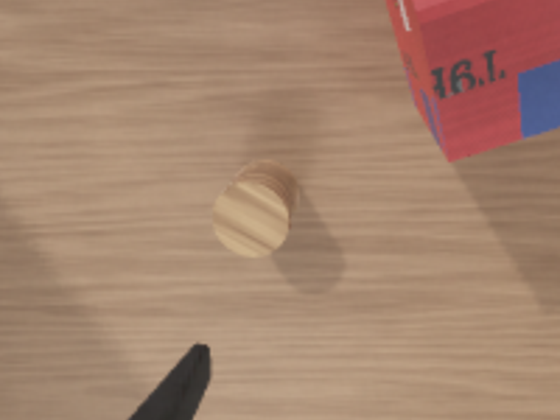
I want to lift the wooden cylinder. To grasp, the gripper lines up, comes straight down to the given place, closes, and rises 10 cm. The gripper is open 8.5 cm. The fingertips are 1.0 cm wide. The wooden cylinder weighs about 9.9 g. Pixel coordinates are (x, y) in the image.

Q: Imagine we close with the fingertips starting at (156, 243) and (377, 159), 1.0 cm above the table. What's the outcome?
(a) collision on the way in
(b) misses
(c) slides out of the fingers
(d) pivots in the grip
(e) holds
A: e
